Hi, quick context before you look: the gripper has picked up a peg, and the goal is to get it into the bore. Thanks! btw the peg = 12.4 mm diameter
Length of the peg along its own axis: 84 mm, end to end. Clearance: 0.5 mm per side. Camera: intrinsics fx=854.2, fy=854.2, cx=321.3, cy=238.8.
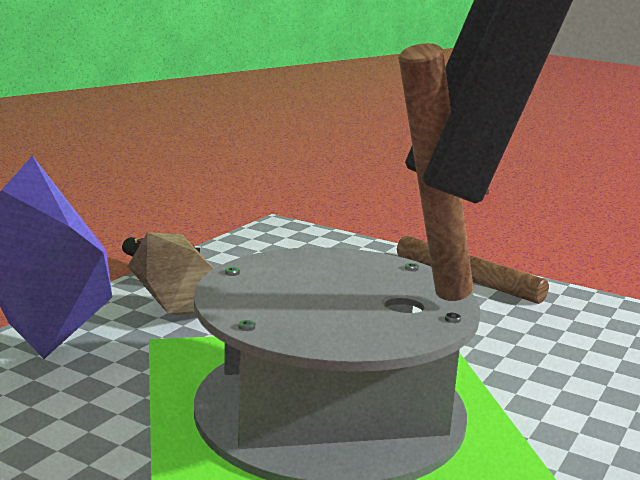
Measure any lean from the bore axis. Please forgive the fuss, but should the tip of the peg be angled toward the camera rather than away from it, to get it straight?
Yes

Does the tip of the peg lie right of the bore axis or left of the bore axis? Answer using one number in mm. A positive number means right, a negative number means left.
16

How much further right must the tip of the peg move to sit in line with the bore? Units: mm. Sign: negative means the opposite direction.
-16

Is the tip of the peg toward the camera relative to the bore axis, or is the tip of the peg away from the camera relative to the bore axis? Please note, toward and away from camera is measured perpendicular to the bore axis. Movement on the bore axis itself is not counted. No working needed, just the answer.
away

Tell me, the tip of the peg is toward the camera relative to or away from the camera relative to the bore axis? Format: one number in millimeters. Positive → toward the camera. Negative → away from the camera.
-4

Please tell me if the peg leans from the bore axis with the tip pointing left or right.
right

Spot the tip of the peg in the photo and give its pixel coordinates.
(454, 290)

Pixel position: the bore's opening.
(404, 303)

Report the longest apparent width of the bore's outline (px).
41 px

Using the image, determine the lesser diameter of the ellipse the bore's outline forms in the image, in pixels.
16 px

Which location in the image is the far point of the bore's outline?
(405, 295)

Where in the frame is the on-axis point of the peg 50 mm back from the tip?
(435, 157)

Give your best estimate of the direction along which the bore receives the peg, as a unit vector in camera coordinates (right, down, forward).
[-0.05, 0.94, 0.33]

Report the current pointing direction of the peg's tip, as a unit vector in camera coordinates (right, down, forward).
[0.20, 0.82, 0.54]

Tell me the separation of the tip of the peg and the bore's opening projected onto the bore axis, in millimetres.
5 mm

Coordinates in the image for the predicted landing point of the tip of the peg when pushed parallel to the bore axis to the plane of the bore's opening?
(452, 304)
